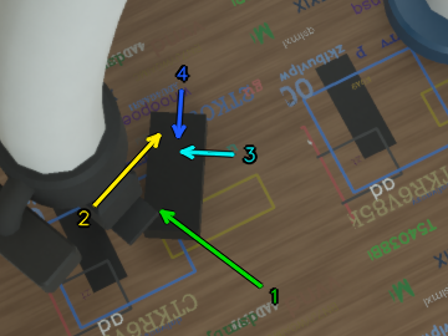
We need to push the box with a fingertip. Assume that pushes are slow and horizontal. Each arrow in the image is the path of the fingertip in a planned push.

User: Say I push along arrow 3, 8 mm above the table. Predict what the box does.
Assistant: It slides, and turns counterclockwise by about 35° (seen from above).

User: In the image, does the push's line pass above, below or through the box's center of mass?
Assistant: Above it

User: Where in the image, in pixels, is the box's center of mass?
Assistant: (175, 176)

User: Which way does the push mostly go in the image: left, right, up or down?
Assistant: left

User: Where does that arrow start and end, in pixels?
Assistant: From (232, 154) to (182, 151)
